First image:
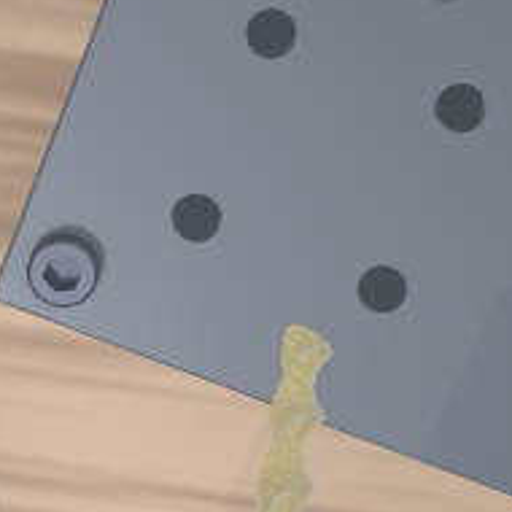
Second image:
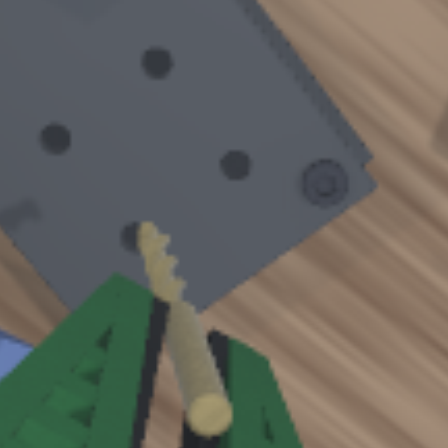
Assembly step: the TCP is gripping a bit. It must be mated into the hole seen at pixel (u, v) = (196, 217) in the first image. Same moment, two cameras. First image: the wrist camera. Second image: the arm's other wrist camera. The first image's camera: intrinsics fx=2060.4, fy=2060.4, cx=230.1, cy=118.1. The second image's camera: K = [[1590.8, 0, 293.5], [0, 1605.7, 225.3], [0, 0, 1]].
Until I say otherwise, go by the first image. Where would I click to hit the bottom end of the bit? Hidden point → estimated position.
(308, 340)

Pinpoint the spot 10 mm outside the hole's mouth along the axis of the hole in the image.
(193, 248)

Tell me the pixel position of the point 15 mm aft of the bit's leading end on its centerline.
(293, 445)

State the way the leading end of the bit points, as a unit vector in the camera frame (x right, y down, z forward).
[0.11, -0.37, 0.92]

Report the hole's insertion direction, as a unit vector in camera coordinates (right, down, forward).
[0.01, -0.22, 0.98]

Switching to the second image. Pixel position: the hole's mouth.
(235, 165)

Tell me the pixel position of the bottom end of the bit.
(151, 234)

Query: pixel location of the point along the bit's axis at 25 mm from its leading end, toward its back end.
(170, 293)

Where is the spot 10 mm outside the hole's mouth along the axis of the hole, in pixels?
(233, 186)

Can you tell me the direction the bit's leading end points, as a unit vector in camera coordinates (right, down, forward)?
[-0.17, -0.24, 0.96]

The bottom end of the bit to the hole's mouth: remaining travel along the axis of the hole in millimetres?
40 mm

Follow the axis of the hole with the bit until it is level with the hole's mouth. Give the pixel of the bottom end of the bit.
(175, 143)

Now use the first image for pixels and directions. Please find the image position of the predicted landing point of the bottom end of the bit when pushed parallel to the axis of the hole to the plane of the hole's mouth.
(296, 199)

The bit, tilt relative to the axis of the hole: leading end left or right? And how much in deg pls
6° right

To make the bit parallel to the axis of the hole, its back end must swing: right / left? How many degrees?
6° right

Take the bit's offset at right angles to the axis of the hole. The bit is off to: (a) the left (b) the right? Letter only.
b

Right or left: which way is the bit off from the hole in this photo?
It's off to the right.

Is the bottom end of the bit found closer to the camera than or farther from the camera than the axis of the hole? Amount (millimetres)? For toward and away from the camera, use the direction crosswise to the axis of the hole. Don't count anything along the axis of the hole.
2 mm closer

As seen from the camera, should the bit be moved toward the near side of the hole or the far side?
far

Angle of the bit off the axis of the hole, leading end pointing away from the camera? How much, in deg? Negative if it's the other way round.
-9

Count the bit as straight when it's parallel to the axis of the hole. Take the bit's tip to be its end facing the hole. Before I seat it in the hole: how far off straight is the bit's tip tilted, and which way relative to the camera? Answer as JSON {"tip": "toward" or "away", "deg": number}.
{"tip": "toward", "deg": 9}
